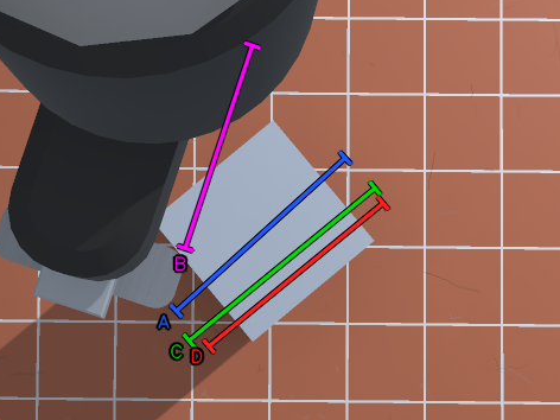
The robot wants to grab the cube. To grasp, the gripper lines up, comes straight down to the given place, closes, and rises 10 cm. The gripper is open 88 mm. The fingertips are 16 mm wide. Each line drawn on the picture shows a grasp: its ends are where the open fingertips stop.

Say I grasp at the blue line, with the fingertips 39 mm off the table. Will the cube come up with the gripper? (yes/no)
yes
